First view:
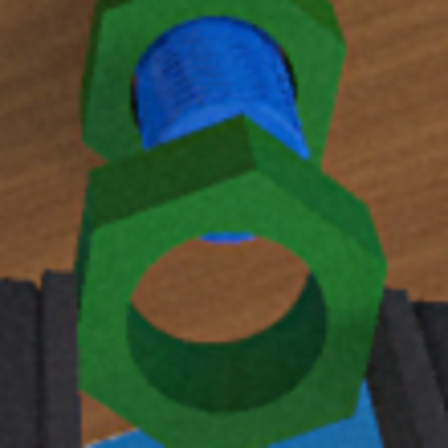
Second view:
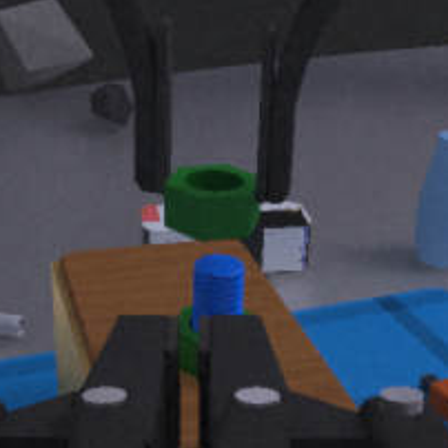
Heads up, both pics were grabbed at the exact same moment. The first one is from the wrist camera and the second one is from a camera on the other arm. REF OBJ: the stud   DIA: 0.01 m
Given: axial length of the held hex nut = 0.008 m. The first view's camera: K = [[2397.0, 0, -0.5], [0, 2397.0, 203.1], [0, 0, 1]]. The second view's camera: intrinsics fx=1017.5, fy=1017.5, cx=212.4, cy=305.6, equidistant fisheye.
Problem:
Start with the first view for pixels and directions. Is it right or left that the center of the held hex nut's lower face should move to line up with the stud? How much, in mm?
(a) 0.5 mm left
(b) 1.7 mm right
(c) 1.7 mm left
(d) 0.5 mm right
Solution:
b
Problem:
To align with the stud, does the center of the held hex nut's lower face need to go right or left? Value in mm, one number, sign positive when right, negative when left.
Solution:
1.7
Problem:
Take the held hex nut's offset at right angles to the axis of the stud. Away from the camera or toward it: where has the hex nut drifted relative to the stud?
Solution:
Away from it
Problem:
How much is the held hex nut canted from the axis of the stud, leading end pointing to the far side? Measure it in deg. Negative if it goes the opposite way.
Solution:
0
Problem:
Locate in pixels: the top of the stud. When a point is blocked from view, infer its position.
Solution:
[228, 173]
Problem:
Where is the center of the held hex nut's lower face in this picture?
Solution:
[214, 257]
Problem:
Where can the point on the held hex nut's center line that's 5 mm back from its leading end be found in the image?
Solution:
[221, 296]
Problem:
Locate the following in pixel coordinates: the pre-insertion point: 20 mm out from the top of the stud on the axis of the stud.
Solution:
[257, 324]
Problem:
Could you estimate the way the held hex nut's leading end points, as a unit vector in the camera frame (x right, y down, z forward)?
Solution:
[0.00, -0.41, 0.91]
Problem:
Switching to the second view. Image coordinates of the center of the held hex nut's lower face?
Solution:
[212, 223]
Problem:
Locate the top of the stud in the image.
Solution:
[219, 264]
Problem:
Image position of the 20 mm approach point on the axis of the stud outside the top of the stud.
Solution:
[222, 165]
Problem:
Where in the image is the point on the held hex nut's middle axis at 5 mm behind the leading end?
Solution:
[213, 198]
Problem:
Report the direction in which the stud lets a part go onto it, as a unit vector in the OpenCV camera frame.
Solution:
[-0.03, 0.88, 0.47]
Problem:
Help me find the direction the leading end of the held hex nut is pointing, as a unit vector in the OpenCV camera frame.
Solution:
[-0.04, 0.88, 0.47]
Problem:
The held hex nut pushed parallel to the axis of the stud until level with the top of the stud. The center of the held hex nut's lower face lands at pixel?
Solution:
[210, 266]
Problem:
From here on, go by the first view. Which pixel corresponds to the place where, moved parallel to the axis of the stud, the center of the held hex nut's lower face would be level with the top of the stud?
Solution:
[203, 193]
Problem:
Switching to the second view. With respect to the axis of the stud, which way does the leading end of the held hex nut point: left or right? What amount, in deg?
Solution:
0°
